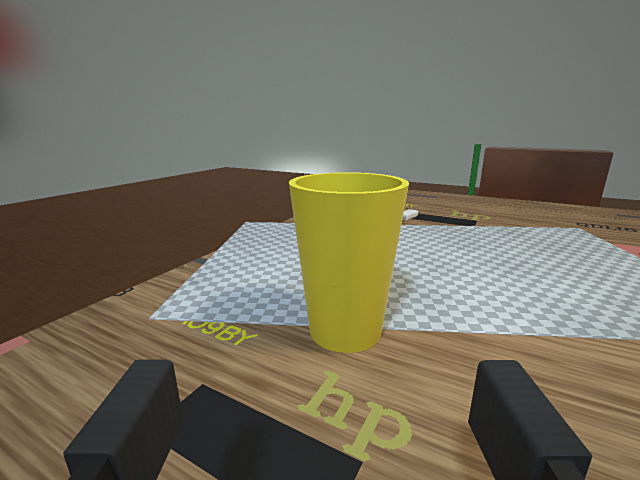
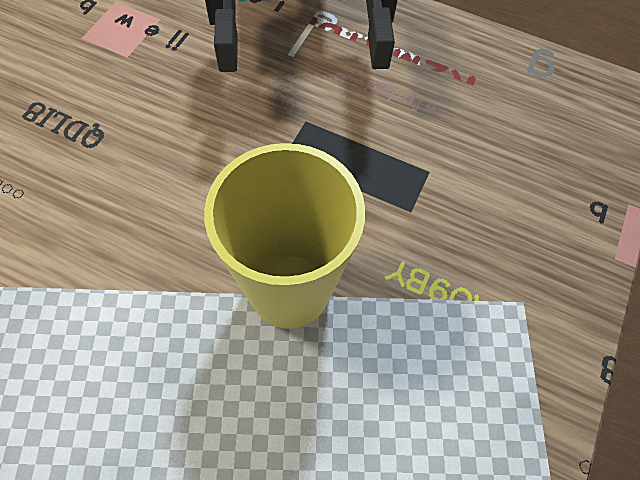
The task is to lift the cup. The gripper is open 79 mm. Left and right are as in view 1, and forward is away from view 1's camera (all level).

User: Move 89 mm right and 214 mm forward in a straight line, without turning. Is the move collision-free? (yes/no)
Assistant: no
